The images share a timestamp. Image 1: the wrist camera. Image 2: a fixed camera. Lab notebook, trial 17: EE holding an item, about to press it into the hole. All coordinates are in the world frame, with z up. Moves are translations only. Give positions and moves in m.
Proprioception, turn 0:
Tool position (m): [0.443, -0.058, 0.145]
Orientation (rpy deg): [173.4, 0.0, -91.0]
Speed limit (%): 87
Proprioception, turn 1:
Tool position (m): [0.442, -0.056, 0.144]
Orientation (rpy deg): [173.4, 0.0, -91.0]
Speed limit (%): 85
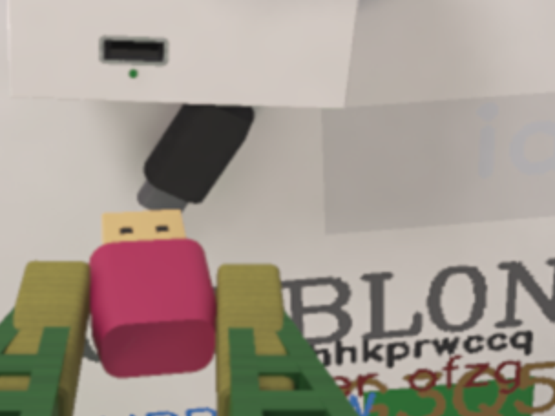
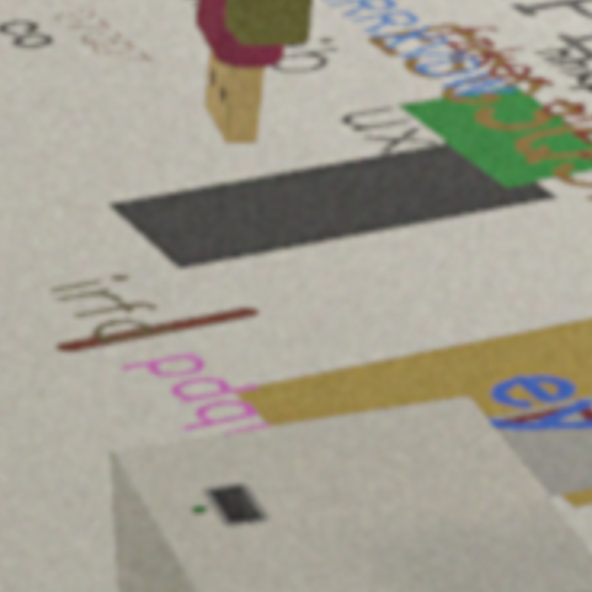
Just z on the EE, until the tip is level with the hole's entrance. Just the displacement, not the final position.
[0.000, 0.000, -0.058]
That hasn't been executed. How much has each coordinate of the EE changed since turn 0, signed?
[-0.001, 0.002, -0.001]
